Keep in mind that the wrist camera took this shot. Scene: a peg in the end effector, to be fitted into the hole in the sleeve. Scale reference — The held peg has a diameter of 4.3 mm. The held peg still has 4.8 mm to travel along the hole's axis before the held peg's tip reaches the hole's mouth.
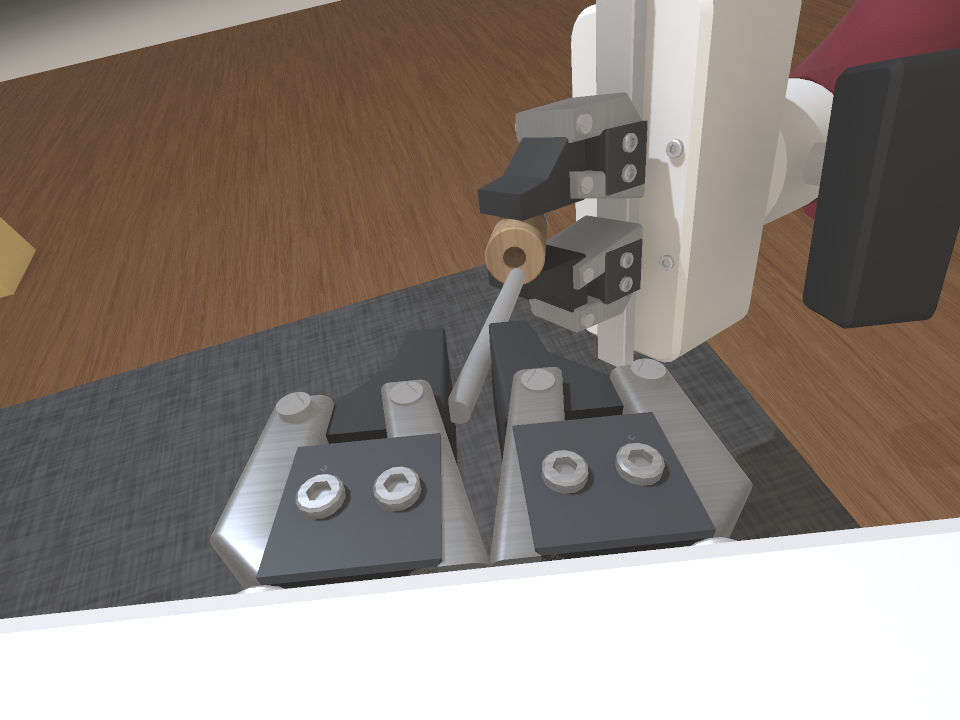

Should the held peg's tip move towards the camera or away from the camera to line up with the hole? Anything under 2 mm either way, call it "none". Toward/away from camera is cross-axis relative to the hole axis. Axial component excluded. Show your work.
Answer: Tip at (517, 276), hole at (514, 257)
Gap along the axis ≈ 4.8 mm
Pushed straight in, it lands at (518, 269)
Its miss has a component of 10.6 px away from the camera
Scale that way ≈ 3.65 px/mm
Offset = 10.6 / 3.65 = 2.9 mm
Final answer: Towards
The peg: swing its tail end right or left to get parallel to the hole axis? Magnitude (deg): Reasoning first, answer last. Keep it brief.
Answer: Tip at (517, 276)
50 mm back along its center line: (469, 383)
If it were straight, that would be at (494, 385)
The difference has a component of 24.5 px left
At about 6.02 px/mm, that's 24.5 / 6.02 = 4.1 mm
Its tail end leans asin(4.1 / 50) = 5° that way, so its tip points right
Final answer: Right, 5 deg
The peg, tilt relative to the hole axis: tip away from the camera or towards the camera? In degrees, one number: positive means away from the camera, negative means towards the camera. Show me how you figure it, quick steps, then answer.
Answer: If it were straight, the peg would be seen about 21° from end-on
It's seen about 23° from end-on
Its tail end leans 23 - 21 = 2° away from the camera, so its tip points towards the camera
Final answer: -2
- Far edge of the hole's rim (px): (512, 268)
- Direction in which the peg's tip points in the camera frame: [0.22, -0.51, 0.83]
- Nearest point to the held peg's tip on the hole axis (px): (512, 264)
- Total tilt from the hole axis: 5 deg
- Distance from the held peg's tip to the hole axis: 3.4 mm
